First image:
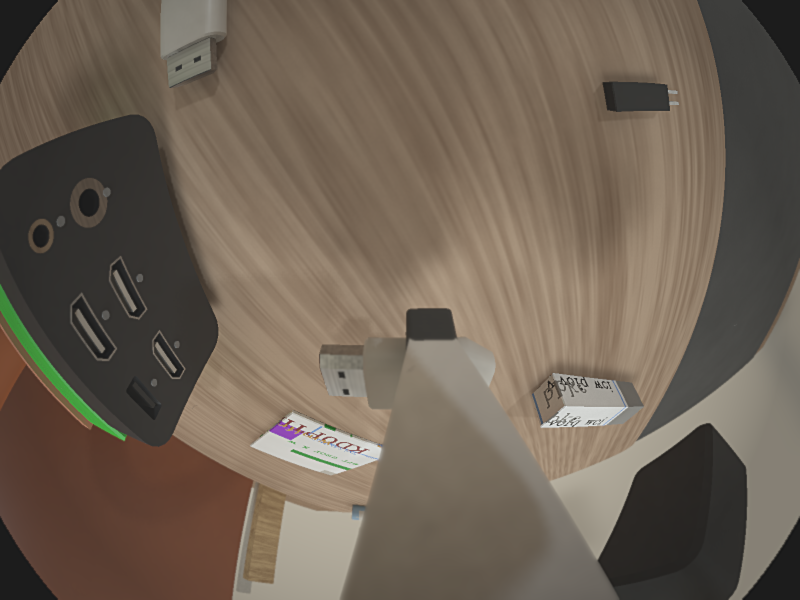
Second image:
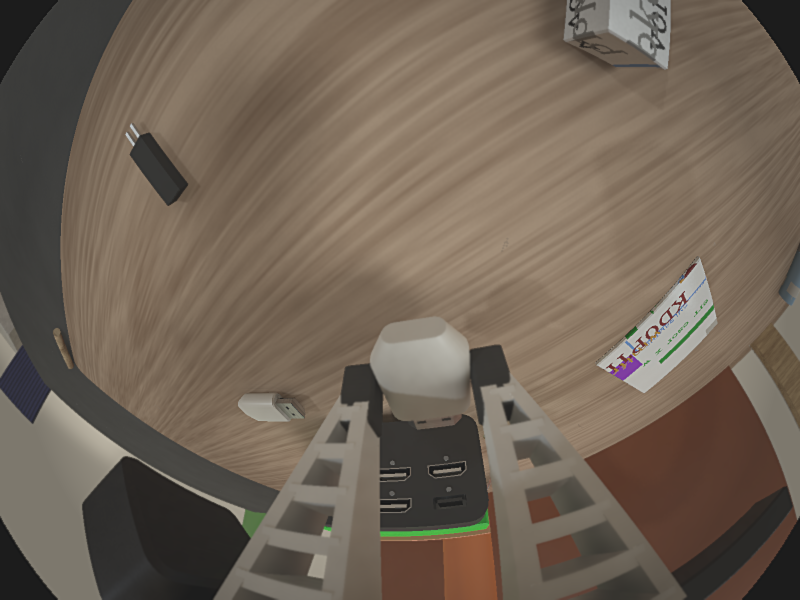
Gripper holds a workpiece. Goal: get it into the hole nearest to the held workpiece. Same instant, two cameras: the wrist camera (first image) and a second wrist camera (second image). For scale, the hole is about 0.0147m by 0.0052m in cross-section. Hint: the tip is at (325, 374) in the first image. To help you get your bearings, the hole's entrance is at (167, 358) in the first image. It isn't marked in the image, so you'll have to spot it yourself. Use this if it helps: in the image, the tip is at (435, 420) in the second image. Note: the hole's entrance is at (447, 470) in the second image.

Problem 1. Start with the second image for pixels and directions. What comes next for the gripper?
It's lined up and straight, so slide it straight in.
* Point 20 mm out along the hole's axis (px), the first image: (221, 365)
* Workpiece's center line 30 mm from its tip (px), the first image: (467, 374)
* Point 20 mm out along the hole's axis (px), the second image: (443, 454)
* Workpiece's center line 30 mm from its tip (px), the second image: (417, 346)
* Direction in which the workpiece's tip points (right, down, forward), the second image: [0.20, 0.77, 0.60]
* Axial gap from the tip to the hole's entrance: 47.1 mm
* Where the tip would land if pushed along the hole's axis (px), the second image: (447, 470)
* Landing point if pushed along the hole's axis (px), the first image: (167, 358)
